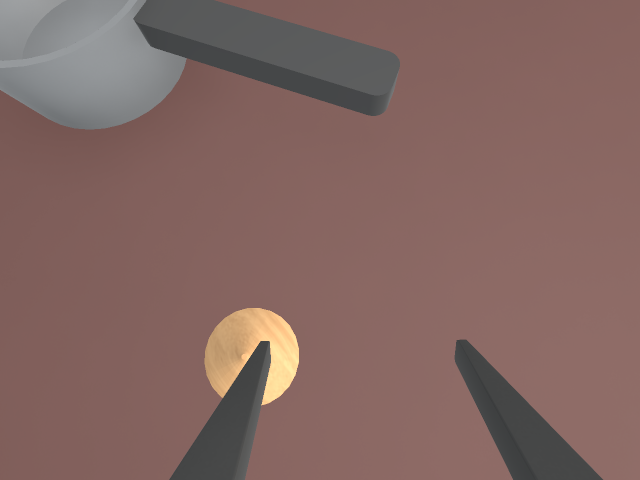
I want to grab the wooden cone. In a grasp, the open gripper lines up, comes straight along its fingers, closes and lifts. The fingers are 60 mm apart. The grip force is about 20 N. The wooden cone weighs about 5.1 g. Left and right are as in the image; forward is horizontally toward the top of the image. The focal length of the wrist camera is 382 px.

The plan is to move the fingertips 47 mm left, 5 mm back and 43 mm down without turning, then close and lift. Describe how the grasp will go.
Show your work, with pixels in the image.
Open fingertips: (177, 361) and (315, 360)
Their height above the table: 11 mm
Way in: clear.
The fingers overlap it by 4 mm from their tips.
They meet a corner or a slope.
That's too steep for friction to hold.
Answer: It slips out of the fingers as they lift.

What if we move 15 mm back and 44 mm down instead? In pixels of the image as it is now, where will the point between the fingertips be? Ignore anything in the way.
(355, 385)

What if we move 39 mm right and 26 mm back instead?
(494, 440)

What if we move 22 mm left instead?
(296, 349)

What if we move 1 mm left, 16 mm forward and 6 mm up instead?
(359, 297)

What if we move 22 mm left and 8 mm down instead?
(297, 349)
